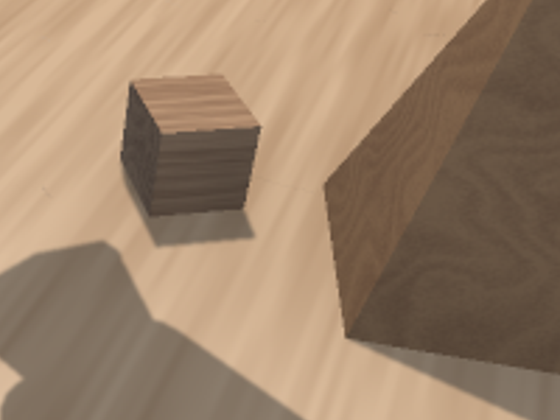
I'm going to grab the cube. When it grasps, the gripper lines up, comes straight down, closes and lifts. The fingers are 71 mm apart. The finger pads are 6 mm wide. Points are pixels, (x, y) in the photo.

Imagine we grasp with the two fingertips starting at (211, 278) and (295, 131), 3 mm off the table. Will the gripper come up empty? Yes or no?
Yes
